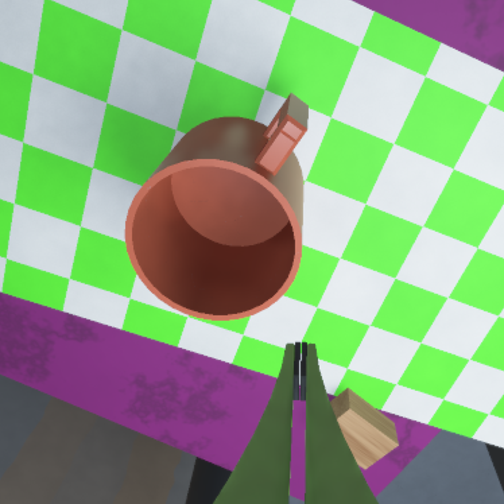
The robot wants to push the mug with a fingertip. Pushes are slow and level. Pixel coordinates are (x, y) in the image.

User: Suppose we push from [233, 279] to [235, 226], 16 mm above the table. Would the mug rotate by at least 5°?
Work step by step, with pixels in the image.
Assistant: In the image, it goes mostly up.
The center of mass is at [233, 200]. Projected to the push's height, it's at [238, 187].
The push's line passes through the center of mass.
Pushing up, through the center of mass, slides it with almost no turn.
Answer: No.
